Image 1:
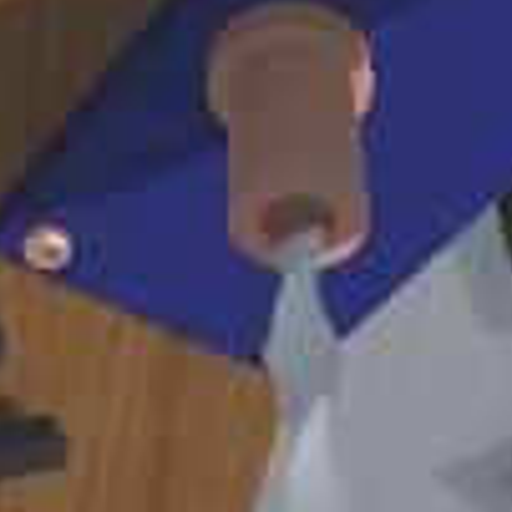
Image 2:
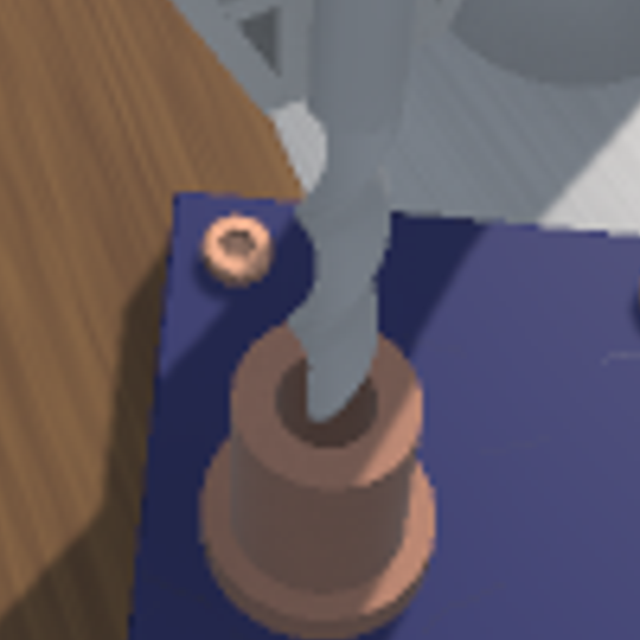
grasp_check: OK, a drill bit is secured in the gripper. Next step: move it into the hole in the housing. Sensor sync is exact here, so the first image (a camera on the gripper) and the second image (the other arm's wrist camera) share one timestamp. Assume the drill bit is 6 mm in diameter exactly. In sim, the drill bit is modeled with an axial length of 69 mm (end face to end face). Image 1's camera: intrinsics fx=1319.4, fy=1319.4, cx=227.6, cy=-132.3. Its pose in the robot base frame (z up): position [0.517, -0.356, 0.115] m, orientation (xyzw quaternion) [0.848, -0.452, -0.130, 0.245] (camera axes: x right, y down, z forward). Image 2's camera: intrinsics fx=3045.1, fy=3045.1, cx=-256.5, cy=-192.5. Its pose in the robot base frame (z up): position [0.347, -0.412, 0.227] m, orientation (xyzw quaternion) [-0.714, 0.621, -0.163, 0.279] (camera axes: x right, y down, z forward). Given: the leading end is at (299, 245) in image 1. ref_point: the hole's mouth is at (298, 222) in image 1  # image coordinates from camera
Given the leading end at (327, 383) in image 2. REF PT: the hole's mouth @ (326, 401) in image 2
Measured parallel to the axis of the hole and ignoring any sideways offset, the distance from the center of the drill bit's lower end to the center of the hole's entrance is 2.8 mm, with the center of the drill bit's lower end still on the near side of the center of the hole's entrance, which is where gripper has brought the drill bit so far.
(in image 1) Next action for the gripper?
It's lined up and straight, so push it straight in.
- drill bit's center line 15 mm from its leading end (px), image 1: (308, 390)
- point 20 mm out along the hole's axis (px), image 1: (309, 413)
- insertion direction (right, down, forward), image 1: [0.00, -0.53, 0.85]
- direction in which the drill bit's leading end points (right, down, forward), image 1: [0.00, -0.54, 0.84]
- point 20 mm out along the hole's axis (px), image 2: (337, 262)
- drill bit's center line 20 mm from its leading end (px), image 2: (340, 243)
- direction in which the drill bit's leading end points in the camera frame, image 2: [0.11, 0.60, 0.79]
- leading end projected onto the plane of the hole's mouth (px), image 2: (326, 401)
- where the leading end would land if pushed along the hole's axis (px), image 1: (298, 222)
